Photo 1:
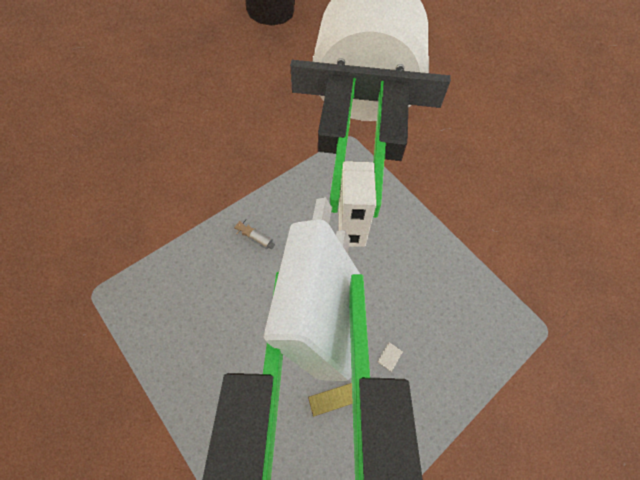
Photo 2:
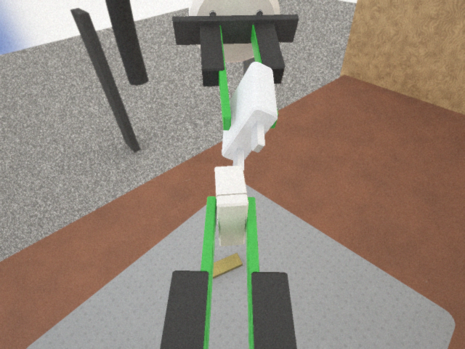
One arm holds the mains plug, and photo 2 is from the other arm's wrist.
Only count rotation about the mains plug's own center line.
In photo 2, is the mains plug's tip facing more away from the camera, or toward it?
Toward

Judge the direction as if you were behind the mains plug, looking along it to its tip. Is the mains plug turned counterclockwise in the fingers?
Yes

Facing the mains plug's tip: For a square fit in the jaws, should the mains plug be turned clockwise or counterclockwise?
Counterclockwise
